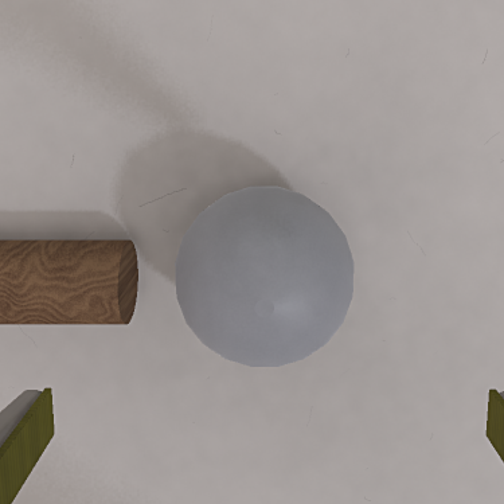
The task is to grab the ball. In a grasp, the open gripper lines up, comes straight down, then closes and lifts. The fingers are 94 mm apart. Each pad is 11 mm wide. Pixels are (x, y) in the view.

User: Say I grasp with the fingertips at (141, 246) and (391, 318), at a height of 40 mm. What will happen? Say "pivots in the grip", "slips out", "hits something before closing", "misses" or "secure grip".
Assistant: secure grip
